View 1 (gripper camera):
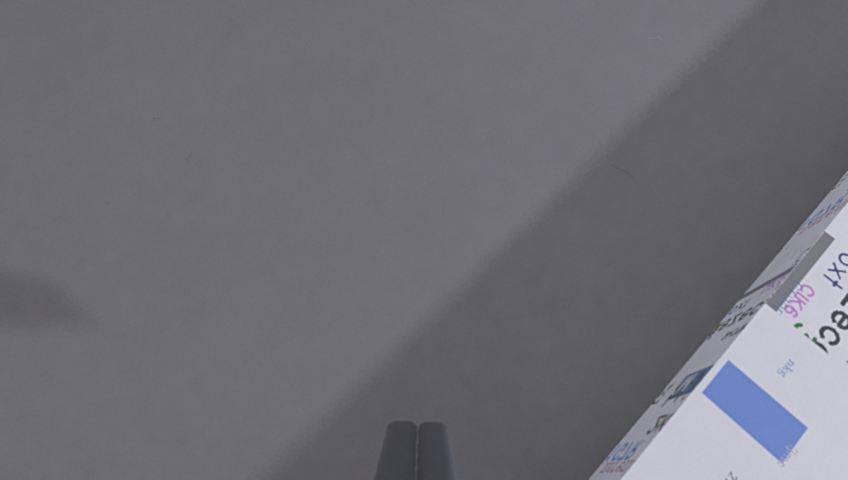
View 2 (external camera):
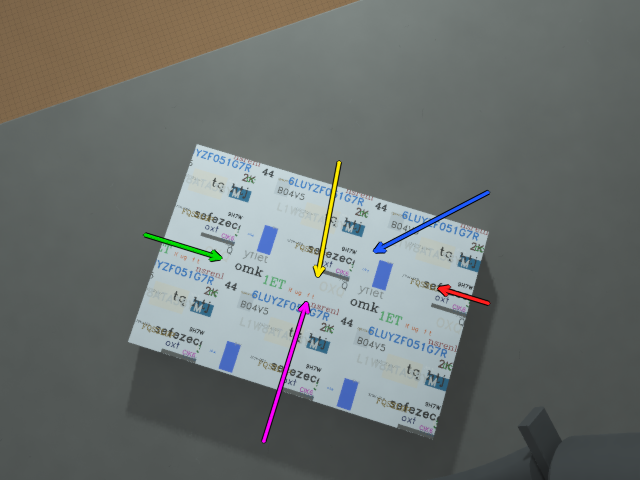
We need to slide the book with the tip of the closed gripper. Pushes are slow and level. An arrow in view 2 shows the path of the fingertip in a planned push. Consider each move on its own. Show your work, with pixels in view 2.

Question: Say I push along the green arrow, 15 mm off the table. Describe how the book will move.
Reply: Center of mass: [310, 286]
Path: [145, 234] to [219, 257]
The line of the push goes through the center of mass.
That leaves almost no lever to turn it.
Answer: It slides along with almost no turn.

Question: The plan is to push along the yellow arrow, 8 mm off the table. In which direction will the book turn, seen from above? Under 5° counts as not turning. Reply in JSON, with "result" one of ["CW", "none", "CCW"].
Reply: Center of mass: [310, 286]
Path: [339, 162] to [317, 275]
Looking along the push, its line passes 3 mm left of the center of mass.
That leaves almost no lever to turn it.
Answer: {"result": "none"}
